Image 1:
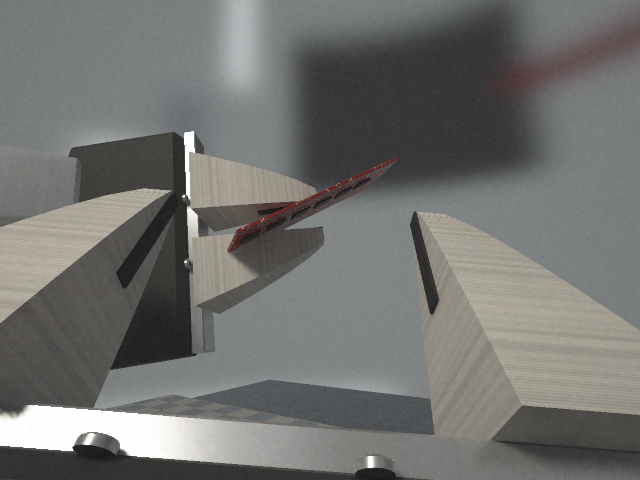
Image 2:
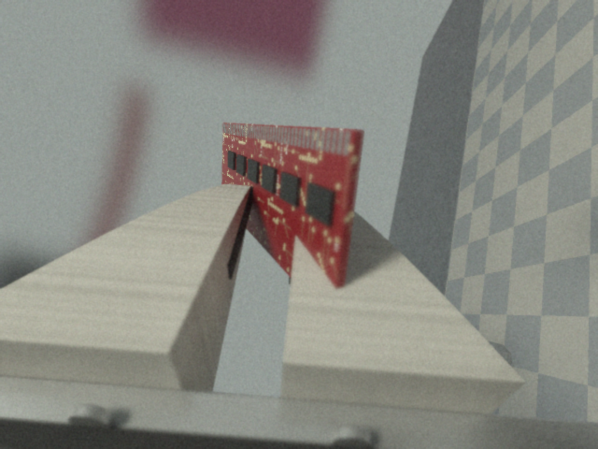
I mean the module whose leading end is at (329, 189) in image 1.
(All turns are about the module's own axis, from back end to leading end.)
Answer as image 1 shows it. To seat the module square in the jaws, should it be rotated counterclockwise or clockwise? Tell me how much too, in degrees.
25° clockwise
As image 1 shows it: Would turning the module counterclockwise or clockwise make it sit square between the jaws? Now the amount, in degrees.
25° clockwise
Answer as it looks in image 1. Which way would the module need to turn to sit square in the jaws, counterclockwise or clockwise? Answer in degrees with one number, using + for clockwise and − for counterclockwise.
+25
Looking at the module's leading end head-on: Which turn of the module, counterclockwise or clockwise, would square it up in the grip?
clockwise
